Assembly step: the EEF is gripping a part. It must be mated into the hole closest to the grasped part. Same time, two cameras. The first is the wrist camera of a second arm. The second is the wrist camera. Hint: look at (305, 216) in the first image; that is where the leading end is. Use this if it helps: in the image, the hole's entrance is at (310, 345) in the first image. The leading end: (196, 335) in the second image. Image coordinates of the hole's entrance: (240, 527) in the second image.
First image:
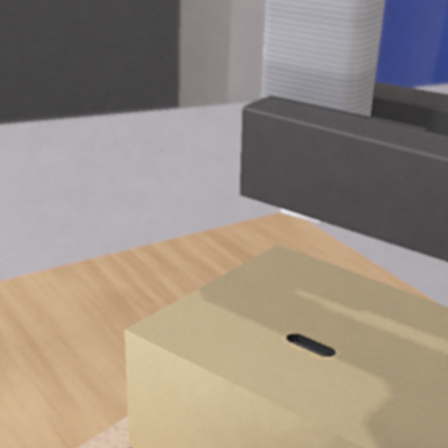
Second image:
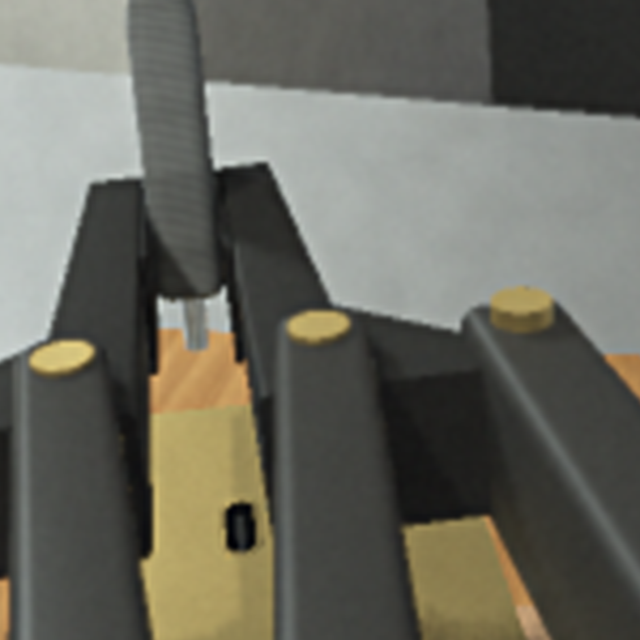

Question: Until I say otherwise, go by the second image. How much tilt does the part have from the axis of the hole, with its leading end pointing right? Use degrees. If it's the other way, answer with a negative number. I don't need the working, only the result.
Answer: 0
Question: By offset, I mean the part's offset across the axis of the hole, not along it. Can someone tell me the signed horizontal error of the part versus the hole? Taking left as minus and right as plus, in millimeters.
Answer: -2.5 mm
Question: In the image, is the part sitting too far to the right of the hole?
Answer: No
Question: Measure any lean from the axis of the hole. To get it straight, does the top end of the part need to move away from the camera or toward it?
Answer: Toward
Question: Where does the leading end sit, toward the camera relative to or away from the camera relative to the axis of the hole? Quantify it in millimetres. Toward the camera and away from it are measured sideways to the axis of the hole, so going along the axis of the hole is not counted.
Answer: Away, 2.2 mm
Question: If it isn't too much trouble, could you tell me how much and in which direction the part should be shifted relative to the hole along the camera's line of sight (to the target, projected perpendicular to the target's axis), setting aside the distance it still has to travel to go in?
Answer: 2.2 mm toward the camera
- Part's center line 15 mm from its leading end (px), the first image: (314, 107)
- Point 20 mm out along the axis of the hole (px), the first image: (326, 227)
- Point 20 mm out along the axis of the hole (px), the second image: (223, 358)
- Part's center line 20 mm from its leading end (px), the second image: (176, 155)
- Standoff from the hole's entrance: 21.9 mm
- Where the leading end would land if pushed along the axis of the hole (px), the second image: (216, 518)
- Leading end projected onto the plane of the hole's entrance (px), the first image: (290, 346)
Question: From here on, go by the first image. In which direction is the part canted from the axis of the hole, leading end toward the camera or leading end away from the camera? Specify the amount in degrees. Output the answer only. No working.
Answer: Toward, 1°
